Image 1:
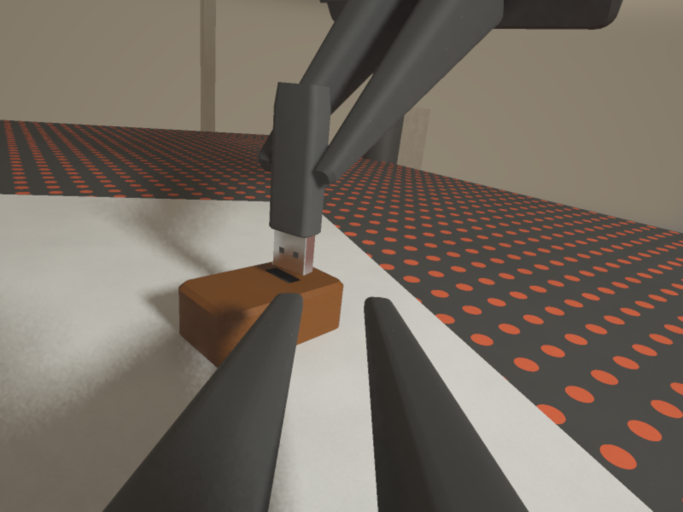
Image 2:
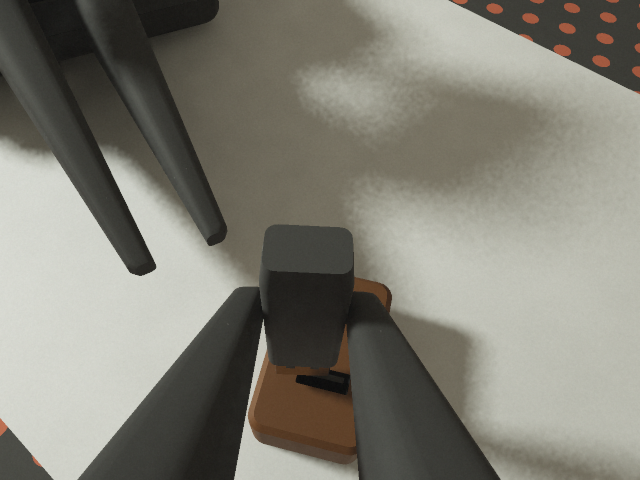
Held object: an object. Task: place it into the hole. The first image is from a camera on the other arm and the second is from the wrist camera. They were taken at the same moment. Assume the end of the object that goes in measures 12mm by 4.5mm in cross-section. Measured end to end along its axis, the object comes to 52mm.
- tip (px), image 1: (292, 268)
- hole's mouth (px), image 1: (282, 275)
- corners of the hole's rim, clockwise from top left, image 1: (264, 270), (276, 267), (301, 280), (288, 283)
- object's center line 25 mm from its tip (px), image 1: (297, 186)
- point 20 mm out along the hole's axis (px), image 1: (286, 213)
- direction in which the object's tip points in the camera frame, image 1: [-0.10, 0.94, 0.34]
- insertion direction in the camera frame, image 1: [-0.11, 0.94, 0.32]
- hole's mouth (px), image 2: (323, 378)
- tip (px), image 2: (302, 365)
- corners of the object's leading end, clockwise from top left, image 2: (277, 355), (328, 357), (328, 376), (275, 374)
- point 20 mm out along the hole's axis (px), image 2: (328, 350)
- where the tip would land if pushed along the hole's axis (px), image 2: (302, 371)
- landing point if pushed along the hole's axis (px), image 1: (291, 281)
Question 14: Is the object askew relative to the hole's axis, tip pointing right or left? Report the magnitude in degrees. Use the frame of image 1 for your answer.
right, 1 degree
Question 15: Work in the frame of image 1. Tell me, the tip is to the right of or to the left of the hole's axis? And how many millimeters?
right, 2.9 mm
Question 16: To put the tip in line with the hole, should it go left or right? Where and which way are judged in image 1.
left
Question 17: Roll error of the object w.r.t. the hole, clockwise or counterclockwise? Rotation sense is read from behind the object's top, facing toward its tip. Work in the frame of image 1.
counterclockwise
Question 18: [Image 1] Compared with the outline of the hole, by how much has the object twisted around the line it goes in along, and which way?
Anticlockwise, 12°.
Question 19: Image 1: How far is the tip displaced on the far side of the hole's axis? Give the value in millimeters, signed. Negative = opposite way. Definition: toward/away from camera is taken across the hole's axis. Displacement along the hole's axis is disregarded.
-4.3
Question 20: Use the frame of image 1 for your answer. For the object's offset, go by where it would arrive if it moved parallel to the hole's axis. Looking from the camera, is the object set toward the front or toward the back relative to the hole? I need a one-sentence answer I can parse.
It is set toward the front.
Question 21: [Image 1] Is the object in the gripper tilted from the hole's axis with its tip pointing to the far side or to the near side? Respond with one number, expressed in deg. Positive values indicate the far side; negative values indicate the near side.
+1
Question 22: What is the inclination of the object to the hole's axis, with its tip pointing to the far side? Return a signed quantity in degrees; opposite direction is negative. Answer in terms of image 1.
+1
